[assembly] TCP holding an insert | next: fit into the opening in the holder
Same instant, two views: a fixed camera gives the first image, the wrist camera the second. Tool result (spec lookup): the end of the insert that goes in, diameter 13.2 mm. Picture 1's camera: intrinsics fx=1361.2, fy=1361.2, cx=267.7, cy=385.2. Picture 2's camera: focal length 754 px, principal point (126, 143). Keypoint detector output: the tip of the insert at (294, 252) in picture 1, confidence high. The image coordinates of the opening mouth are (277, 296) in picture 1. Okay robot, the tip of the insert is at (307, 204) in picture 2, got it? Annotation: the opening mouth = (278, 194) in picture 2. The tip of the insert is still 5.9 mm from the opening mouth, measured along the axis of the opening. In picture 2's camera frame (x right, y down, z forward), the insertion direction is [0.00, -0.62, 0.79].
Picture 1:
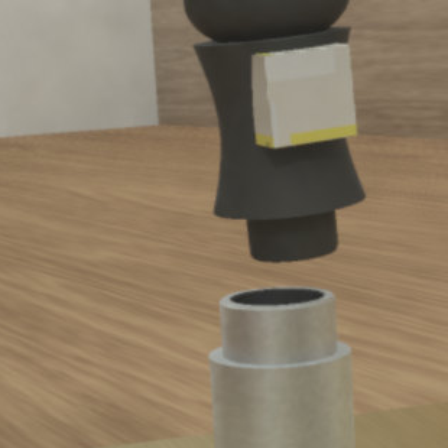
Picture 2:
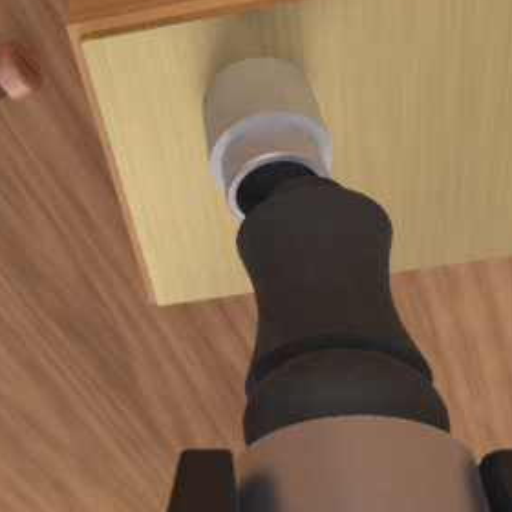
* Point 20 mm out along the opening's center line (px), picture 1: (270, 159)
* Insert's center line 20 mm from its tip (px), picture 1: (280, 116)
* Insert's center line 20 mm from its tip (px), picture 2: (324, 311)
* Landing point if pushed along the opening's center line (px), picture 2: (300, 180)
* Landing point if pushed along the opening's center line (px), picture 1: (296, 291)

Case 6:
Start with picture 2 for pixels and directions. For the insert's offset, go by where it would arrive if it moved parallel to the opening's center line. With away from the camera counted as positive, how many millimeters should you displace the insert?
1.9 mm

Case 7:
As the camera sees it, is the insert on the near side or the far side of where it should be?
the near side

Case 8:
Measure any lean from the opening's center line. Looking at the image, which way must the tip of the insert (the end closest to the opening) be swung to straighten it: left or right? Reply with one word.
left

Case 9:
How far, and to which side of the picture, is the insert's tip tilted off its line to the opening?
4° to the right

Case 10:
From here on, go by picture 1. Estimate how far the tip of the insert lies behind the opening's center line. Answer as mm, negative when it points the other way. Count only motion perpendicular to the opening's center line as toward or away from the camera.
+3.3

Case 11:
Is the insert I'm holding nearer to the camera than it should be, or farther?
It's farther than it should be.
